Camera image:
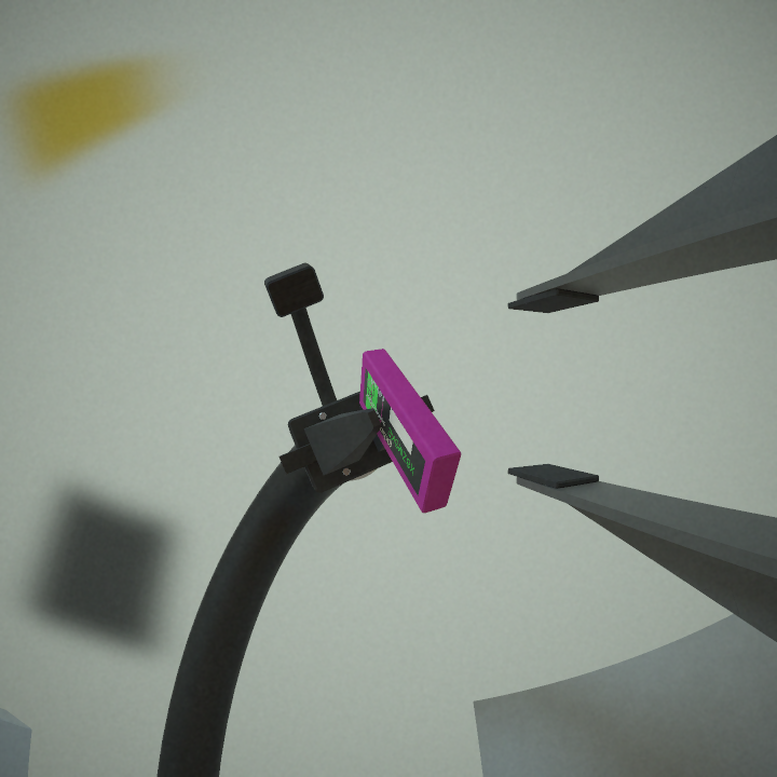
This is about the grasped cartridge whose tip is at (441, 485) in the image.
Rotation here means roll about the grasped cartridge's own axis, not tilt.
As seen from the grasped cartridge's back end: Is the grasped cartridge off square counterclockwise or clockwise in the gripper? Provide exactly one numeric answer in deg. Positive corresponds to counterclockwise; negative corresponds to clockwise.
13
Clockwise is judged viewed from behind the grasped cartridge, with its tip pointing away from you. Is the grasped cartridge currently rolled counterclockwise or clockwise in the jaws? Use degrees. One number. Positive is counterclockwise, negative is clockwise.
13
